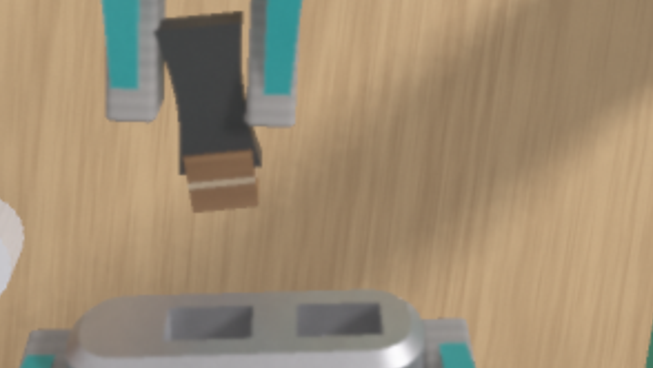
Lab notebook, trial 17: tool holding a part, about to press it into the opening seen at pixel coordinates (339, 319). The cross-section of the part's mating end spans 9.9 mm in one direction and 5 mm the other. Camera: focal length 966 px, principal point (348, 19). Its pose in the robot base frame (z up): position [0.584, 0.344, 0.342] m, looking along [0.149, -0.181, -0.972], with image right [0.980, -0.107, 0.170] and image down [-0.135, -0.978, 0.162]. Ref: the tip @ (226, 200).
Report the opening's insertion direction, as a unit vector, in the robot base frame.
[-0.07, -0.97, -0.24]

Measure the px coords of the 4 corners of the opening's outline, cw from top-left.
(296, 304), (379, 302), (383, 334), (296, 337)

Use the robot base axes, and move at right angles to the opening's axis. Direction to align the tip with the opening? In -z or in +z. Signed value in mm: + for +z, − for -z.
24

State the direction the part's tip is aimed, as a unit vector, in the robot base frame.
[0.01, -0.97, -0.23]

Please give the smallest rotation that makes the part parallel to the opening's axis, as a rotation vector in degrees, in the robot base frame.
[1, 1, -5]

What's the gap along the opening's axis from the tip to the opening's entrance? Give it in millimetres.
3 mm

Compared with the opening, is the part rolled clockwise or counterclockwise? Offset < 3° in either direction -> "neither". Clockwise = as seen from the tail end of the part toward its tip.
neither

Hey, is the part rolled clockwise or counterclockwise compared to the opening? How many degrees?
Counterclockwise, 1°

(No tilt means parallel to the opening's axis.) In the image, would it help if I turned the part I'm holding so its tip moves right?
No

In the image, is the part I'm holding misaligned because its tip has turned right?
Yes

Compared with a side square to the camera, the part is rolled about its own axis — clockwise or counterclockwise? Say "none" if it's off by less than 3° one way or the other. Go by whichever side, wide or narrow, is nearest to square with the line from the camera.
Clockwise

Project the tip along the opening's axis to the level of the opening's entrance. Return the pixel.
(227, 218)

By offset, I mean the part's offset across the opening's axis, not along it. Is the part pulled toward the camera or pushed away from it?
pushed

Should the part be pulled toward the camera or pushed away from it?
pulled
